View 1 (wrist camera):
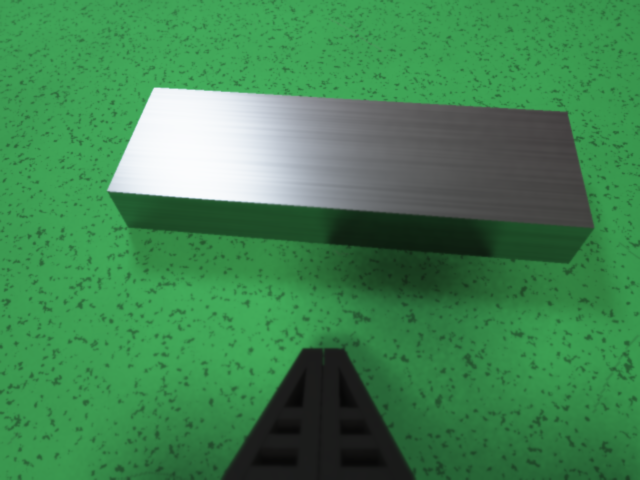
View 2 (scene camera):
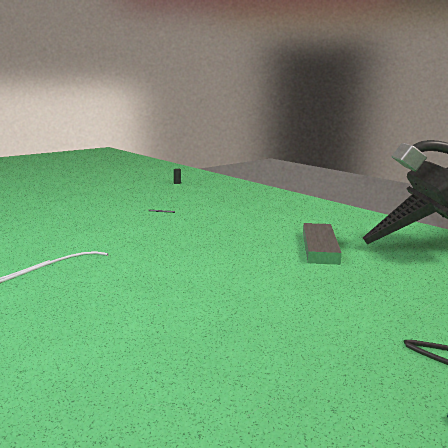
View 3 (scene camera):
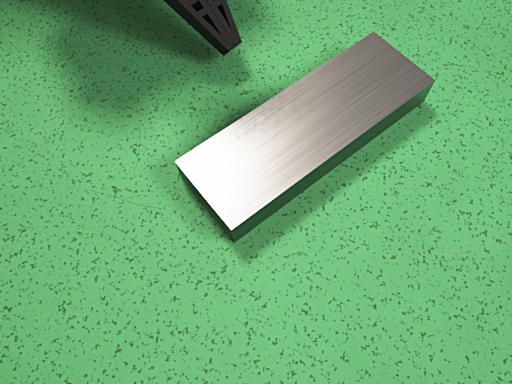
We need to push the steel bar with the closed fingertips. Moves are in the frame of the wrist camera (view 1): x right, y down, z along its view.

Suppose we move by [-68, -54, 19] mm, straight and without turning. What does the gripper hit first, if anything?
Nothing

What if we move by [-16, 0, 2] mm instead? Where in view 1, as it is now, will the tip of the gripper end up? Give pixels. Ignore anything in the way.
[250, 363]

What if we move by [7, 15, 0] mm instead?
[354, 440]
